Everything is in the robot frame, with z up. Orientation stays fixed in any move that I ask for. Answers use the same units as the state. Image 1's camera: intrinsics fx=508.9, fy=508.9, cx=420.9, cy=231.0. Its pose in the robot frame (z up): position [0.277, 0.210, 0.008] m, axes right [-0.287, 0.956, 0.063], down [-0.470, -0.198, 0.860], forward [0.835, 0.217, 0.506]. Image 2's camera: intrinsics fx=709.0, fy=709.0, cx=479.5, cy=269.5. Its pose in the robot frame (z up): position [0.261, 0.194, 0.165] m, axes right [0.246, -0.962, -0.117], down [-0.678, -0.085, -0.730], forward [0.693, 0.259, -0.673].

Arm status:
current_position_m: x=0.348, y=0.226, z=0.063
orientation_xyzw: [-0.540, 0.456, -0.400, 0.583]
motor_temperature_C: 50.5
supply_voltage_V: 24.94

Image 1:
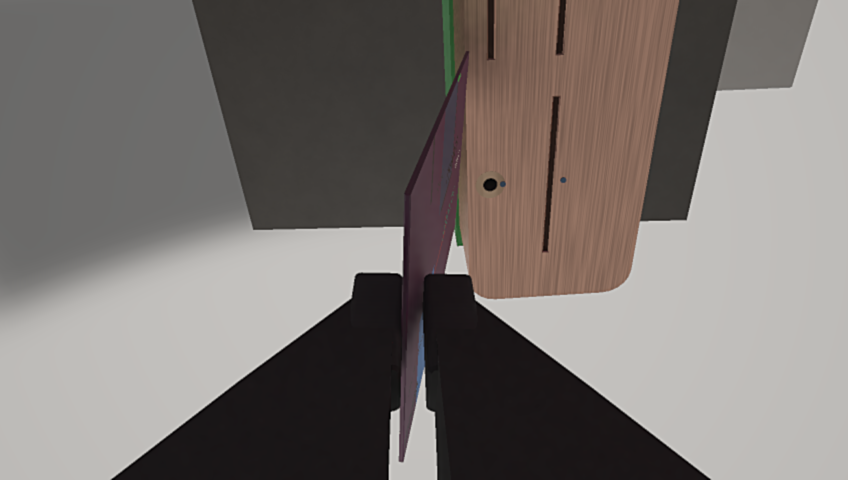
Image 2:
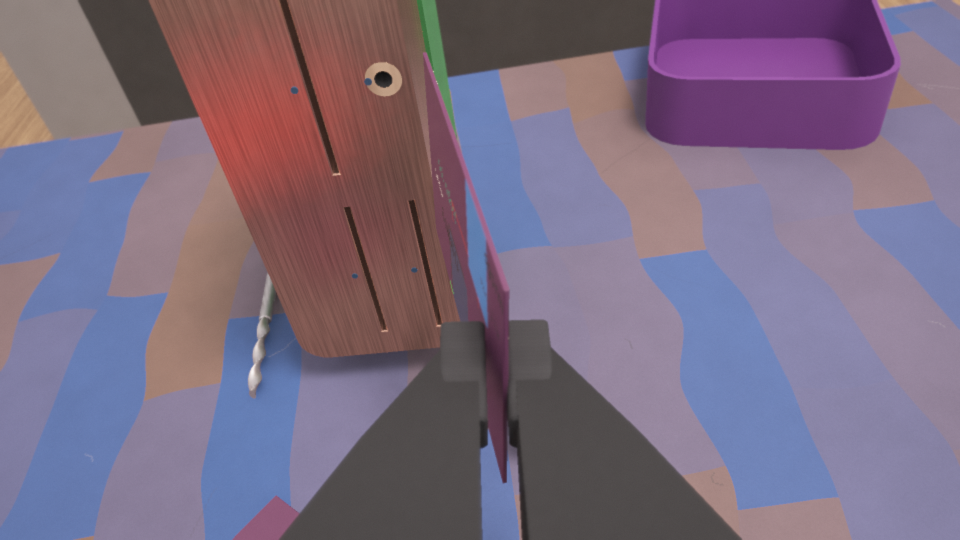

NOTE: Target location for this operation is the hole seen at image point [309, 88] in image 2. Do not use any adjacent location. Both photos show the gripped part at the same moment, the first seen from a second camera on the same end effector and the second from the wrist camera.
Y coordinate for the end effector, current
0.226

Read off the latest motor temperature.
50.5 C

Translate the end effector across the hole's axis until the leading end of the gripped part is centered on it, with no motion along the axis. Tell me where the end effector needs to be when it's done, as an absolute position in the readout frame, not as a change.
x=0.340, y=0.255, z=0.080
